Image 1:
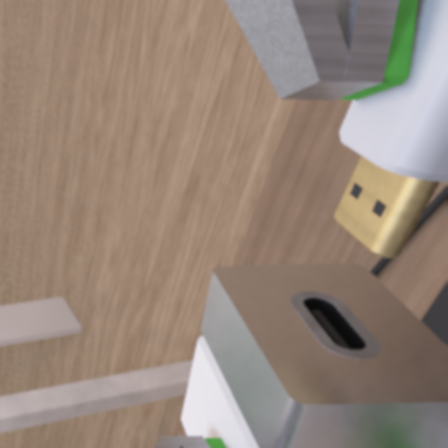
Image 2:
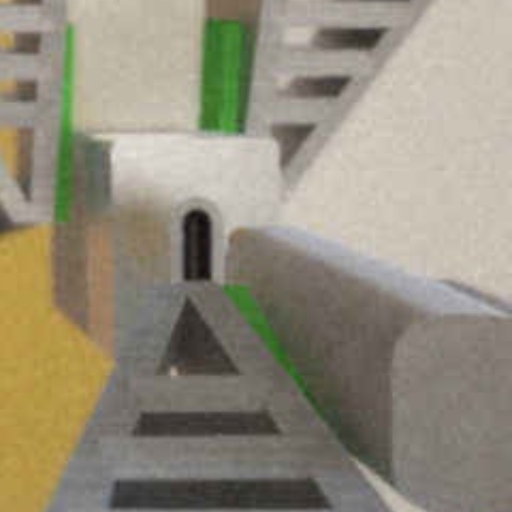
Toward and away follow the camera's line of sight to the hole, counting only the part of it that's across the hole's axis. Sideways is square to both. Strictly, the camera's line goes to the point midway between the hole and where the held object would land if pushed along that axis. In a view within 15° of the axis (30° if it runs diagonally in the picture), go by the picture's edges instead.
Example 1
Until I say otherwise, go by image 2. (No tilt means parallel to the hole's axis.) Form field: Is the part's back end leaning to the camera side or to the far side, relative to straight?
The back end leans 6.4° to the camera side.
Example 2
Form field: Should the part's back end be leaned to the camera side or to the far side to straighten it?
The back end should be leaned 6.4° to the far side.
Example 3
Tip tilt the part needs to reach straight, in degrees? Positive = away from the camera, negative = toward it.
-6.4°
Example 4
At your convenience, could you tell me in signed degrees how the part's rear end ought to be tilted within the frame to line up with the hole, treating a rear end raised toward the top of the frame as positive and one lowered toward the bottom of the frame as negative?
+3.5°
